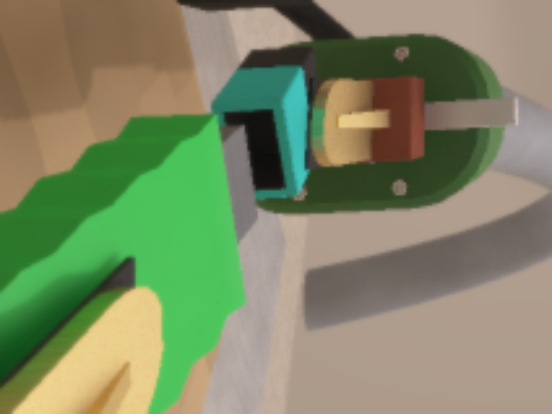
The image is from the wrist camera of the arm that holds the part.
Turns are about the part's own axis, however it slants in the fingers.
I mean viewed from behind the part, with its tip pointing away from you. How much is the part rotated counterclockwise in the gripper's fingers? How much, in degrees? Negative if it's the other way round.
4
